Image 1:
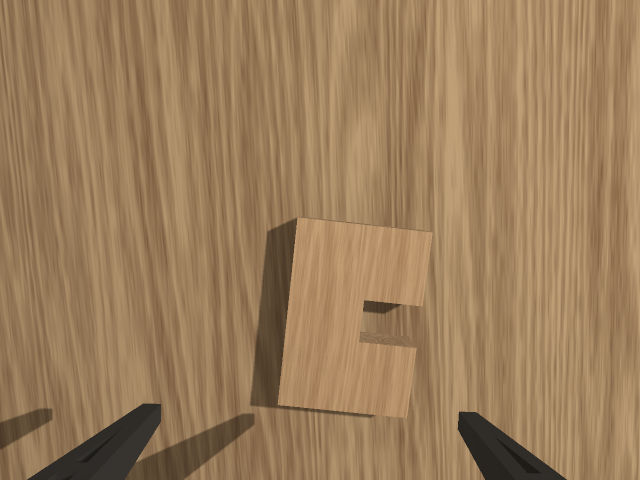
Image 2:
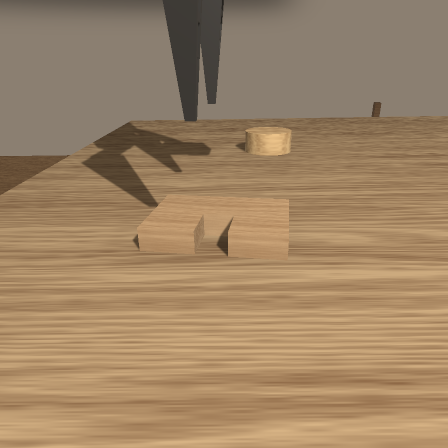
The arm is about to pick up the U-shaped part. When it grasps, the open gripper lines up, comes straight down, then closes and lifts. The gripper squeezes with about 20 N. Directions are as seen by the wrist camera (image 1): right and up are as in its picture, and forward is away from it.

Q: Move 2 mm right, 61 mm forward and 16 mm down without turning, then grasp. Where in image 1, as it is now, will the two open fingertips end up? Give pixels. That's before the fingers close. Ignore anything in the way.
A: (229, 381) and (406, 386)

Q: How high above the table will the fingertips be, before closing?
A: 3 mm

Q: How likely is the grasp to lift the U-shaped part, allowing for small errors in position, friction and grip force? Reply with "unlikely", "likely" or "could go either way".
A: could go either way

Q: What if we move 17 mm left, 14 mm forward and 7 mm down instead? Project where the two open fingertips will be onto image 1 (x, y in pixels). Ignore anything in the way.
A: (120, 415) and (377, 422)

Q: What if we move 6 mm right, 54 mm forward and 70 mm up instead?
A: (236, 166) and (423, 172)

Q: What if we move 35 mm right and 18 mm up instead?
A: (307, 339) and (603, 347)
